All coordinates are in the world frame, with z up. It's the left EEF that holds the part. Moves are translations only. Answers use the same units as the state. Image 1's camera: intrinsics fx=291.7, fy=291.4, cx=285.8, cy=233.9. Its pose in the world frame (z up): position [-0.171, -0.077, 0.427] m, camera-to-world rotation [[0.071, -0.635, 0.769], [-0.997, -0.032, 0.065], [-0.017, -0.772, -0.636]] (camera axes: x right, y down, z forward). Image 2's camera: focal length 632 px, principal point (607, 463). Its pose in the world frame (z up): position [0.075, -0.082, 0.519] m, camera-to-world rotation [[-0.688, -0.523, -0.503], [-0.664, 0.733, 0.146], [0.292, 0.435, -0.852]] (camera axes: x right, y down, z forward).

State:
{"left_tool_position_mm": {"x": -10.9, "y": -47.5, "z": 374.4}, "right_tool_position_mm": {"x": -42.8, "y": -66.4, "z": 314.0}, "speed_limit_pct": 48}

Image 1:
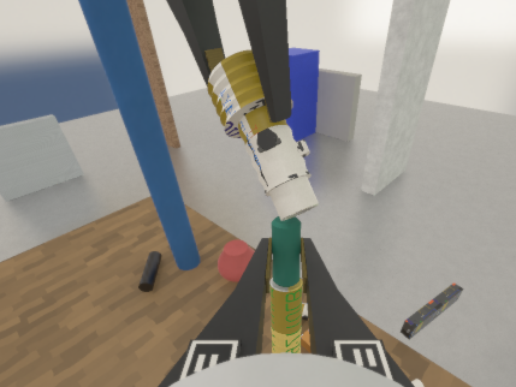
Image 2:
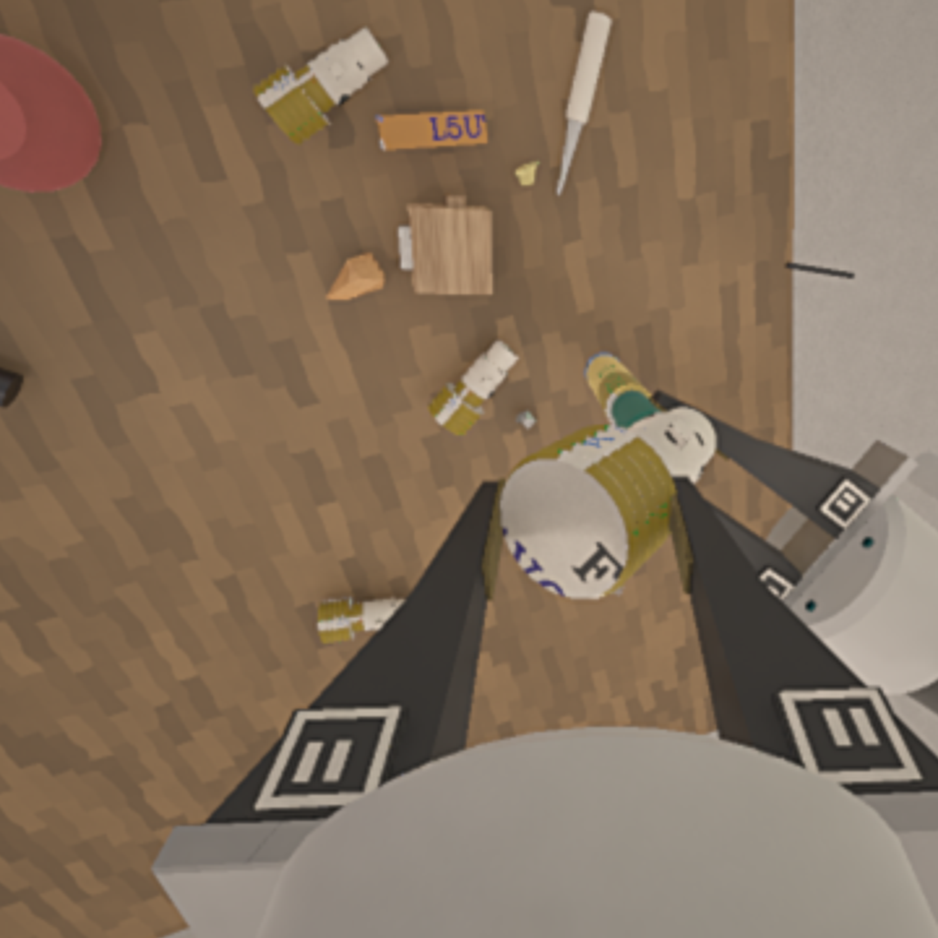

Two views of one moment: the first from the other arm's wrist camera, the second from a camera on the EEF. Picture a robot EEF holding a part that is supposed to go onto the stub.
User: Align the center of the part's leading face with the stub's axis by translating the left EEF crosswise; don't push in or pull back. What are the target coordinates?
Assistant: {"x": -3.2, "y": -39.7, "z": 372.5}

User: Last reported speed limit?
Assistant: 48%
